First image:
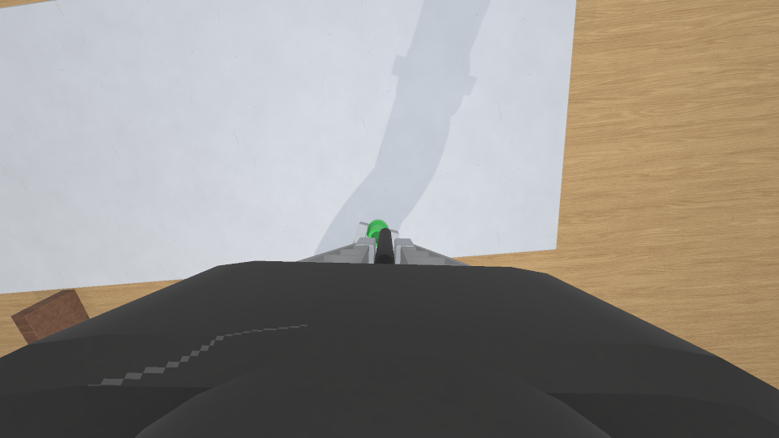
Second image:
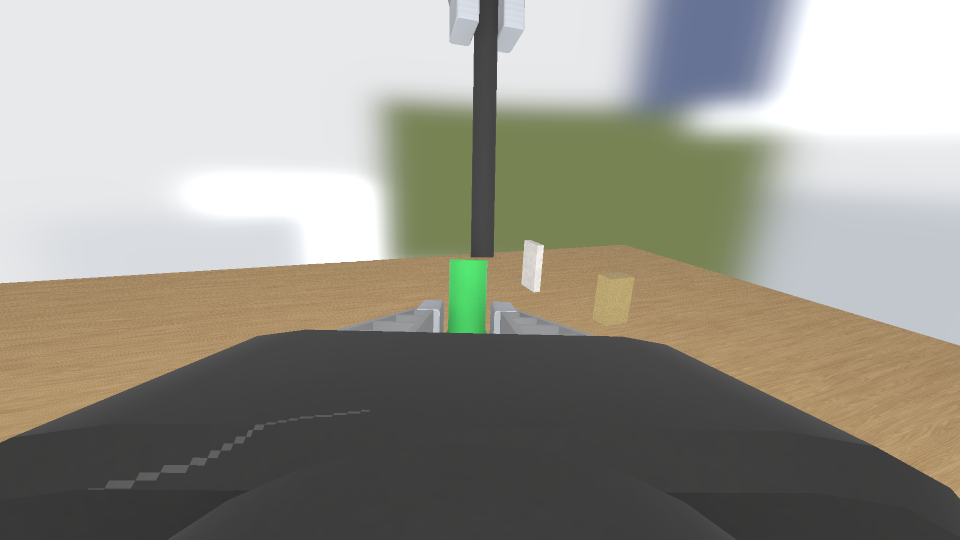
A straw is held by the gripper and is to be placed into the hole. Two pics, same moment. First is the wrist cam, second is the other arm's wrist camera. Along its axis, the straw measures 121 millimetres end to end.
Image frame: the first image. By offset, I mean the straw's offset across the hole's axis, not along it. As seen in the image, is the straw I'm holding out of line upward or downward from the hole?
upward
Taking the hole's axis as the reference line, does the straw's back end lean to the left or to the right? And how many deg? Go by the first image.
Left, 1 degree
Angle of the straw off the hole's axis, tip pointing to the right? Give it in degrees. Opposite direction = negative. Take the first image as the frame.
1
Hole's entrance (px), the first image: (377, 237)
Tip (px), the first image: (385, 233)
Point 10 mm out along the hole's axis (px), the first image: (377, 239)
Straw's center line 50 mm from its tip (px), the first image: (385, 242)
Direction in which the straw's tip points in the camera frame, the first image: [-0.02, -0.08, 1.00]
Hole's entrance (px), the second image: (468, 259)
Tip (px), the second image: (482, 257)
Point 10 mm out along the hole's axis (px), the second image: (469, 237)
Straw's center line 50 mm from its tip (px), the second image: (484, 149)
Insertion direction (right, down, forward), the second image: [-0.03, 1.00, 0.04]
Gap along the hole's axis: 1 mm
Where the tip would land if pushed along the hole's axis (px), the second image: (482, 259)
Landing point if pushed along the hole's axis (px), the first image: (385, 233)
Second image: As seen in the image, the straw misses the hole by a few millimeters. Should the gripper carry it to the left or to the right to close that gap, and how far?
To the left, 6 mm
